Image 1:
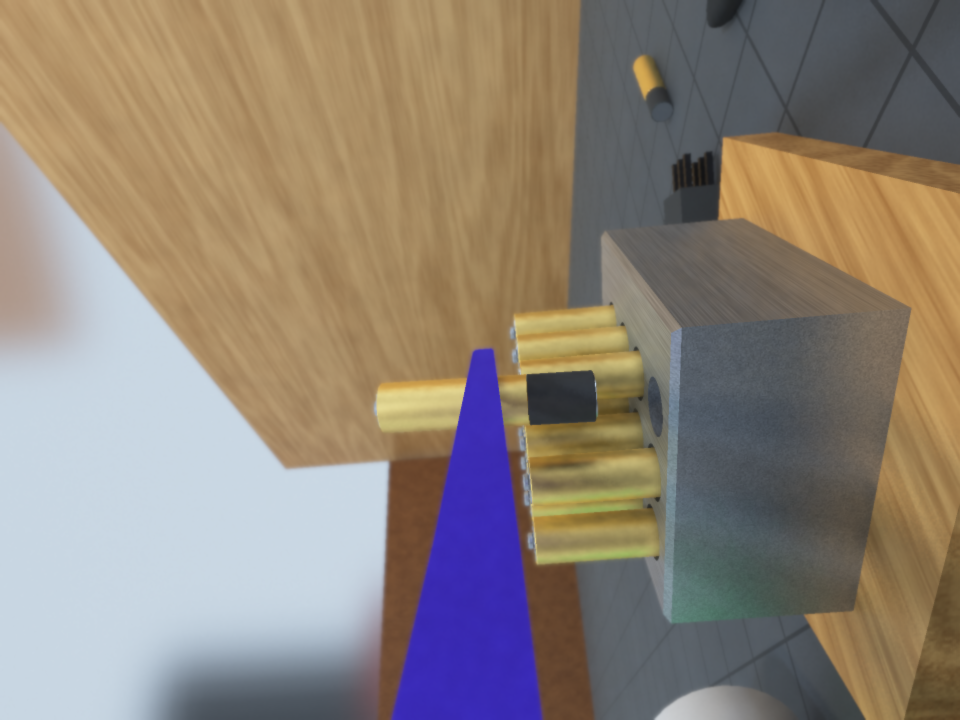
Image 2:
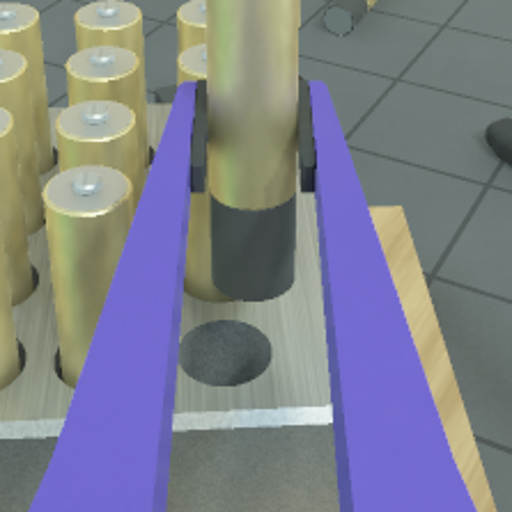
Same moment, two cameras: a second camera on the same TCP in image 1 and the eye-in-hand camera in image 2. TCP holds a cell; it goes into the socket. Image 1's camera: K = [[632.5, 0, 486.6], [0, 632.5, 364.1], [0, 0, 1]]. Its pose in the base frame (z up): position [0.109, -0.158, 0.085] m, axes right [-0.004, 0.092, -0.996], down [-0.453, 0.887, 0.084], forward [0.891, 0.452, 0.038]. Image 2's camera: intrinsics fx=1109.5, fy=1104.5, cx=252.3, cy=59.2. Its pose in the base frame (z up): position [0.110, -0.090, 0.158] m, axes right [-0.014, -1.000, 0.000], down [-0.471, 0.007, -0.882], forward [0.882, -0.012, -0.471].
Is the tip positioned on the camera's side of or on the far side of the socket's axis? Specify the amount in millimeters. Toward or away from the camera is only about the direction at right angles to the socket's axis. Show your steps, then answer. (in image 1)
Image 1: tip at (594, 395), socket at (655, 406)
Image 2: tip at (253, 278), socket at (224, 352)
Let g be the gap along the axis, d the offset away from image 1's camera, and s the offset downward in image 1
s ≈ -3.2 mm
In image 1 it looks 11.5 mm out along the axis: 0.98 g + 0.21 d = 11.5
In image 2 it looks 3.7 mm across the axis (right is positive): -0.5 d - 0.87 s = 3.7
Solving: g = 12.1 mm, d = -1.8 mm
Answer: camera's side, 1.8 mm

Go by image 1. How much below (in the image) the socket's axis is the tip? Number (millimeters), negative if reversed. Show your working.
Tip at (594, 395), socket at (655, 406)
Gap along the axis ≈ 12.2 mm
Pushed straight in, it lands at (655, 390)
Its miss has a component of 15.8 px up in the image
Scale that way ≈ 4.94 px/mm
Offset = 15.8 / 4.94 = 3.2 mm
Answer: -3.2

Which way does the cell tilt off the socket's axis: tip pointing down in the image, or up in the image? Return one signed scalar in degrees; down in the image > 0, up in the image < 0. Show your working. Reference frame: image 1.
Tip at (594, 395)
30 mm back along its center line: (448, 404)
If it were straight, that would be at (447, 407)
The difference has a component of 3.6 px up in the image
At about 4.87 px/mm, that's 3.6 / 4.87 = 0.7 mm
Its rear end leans asin(0.7 / 30) = 1° that way, so its tip points down in the image
Answer: 1

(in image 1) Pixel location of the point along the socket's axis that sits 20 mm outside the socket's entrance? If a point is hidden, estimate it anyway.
(557, 414)

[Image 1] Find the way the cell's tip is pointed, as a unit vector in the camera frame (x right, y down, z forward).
[0.99, -0.06, -0.09]

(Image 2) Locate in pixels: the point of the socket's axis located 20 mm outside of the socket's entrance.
(222, 228)

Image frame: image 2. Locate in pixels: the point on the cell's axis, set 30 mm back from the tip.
(252, 63)

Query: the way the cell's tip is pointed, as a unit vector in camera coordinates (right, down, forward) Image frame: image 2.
[0.00, 0.91, 0.43]

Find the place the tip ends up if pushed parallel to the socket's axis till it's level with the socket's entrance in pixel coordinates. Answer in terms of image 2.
(253, 351)
